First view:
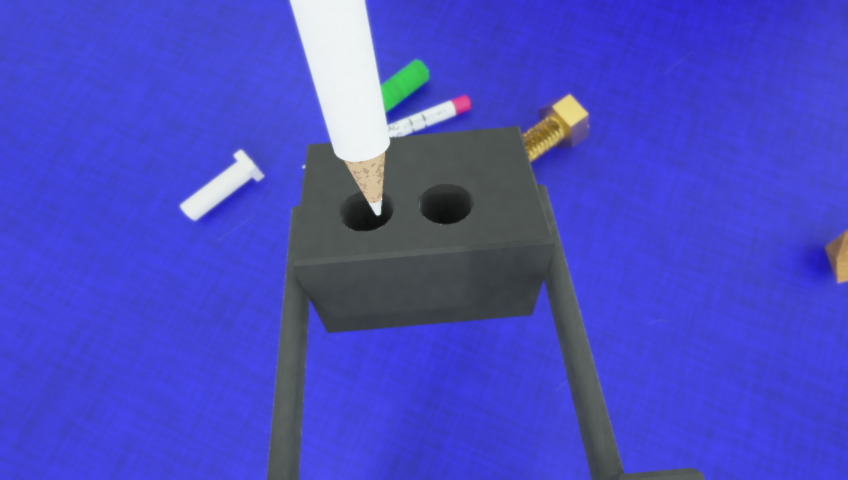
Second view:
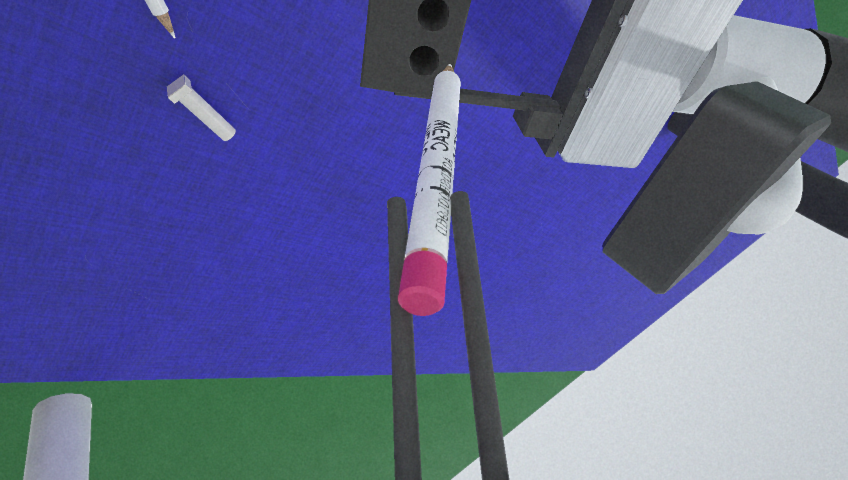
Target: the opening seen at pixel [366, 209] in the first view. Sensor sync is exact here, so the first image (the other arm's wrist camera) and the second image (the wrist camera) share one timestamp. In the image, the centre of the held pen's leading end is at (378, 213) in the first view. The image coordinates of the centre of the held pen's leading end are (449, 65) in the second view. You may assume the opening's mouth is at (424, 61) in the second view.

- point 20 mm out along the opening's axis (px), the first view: (351, 147)
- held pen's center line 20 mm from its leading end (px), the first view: (359, 132)
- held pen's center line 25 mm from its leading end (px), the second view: (446, 92)
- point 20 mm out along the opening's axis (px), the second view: (426, 80)
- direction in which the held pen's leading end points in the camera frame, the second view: [0.09, -0.70, 0.71]
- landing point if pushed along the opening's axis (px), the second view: (447, 56)
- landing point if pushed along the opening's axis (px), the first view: (383, 239)
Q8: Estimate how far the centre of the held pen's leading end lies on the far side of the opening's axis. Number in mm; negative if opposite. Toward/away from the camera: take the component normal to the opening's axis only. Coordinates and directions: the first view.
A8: -10.3
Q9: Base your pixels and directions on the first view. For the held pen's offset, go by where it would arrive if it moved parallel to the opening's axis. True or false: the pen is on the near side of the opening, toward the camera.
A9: True
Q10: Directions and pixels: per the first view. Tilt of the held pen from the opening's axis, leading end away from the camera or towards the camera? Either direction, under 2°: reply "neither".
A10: towards
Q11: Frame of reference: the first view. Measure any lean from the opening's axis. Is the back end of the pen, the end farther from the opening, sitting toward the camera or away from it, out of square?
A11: Away from it
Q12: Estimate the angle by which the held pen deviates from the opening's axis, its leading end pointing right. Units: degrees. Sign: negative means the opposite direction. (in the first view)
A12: 1
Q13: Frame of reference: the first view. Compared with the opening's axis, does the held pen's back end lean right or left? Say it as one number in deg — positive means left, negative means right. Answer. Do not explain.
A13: 1
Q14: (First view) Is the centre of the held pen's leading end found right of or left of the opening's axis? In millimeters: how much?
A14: 2.4 mm right
